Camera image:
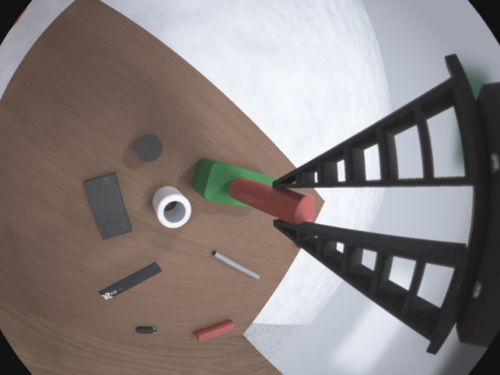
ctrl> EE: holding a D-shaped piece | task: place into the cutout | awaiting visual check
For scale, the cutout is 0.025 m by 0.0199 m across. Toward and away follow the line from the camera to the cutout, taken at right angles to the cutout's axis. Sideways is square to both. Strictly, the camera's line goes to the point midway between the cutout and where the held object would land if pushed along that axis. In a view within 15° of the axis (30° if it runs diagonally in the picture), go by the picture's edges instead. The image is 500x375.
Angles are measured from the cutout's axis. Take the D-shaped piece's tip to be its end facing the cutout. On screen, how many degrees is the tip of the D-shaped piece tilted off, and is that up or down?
3°, down
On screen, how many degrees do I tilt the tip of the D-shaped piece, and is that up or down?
3°, up
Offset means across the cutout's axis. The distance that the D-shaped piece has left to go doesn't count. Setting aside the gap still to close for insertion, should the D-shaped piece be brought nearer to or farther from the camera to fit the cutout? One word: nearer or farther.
farther
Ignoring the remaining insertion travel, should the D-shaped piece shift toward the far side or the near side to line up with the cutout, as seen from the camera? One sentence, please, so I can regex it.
It should shift toward the far side.
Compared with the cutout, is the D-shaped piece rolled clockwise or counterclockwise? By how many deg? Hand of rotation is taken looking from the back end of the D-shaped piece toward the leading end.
14° counterclockwise
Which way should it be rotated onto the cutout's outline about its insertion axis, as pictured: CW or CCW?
CW
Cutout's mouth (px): [239, 189]
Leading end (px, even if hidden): [239, 189]
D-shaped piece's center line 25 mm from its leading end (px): [256, 195]
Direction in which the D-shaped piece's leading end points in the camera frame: [-0.62, -0.19, 0.77]
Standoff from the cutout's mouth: 7.1 mm
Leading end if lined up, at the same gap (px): [243, 191]
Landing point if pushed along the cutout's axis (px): [235, 188]
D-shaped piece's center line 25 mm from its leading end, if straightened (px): [256, 197]
